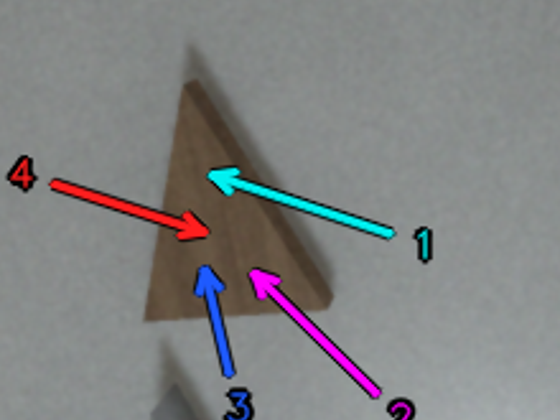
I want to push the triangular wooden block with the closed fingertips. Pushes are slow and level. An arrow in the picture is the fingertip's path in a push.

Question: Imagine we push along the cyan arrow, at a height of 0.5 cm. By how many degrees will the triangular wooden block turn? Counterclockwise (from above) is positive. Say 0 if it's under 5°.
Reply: 29
